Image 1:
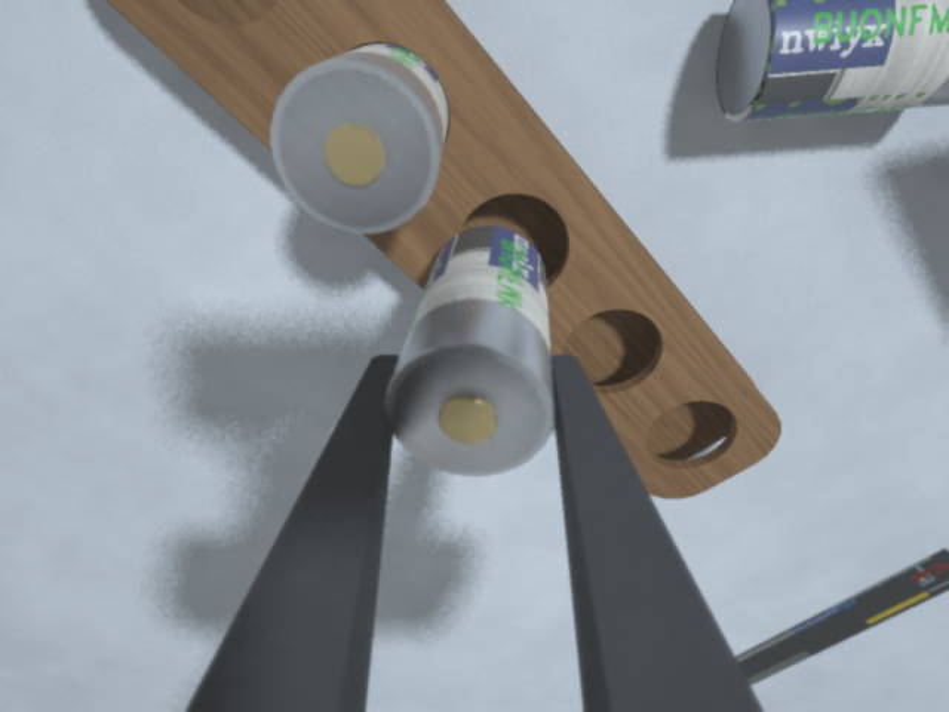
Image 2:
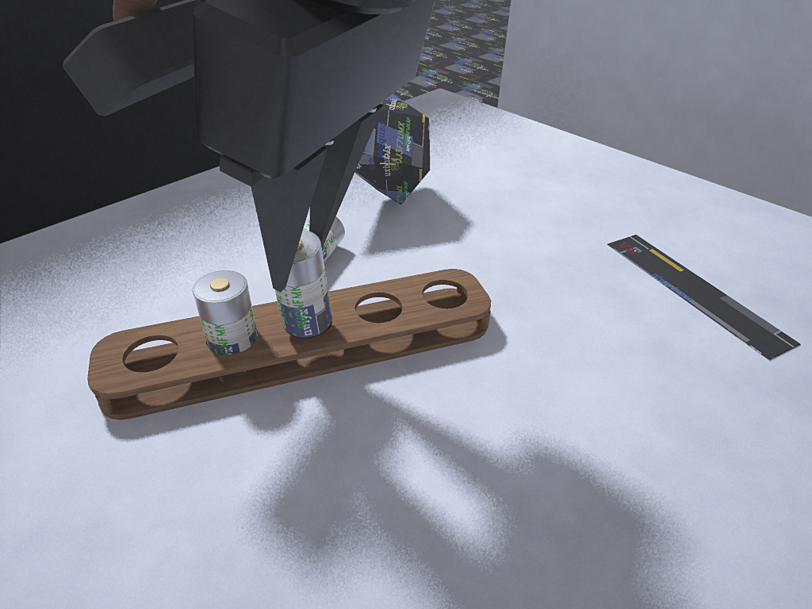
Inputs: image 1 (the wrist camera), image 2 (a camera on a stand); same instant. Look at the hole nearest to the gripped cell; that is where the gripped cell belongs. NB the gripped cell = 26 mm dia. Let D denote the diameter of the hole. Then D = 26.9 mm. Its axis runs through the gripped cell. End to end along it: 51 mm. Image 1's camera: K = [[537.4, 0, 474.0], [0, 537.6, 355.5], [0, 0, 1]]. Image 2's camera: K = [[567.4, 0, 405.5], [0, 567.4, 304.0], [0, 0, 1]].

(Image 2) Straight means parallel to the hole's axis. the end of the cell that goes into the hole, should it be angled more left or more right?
left
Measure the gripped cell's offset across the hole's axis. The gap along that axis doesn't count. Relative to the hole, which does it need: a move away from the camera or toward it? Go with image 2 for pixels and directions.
away
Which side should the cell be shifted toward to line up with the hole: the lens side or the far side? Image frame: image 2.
the far side
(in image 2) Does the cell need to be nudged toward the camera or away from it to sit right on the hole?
Away from it
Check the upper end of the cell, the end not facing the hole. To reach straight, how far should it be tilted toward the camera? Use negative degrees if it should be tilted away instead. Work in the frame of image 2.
-4.1°
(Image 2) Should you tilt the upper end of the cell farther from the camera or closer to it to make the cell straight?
farther
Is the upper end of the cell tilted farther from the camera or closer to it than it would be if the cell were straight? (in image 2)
closer
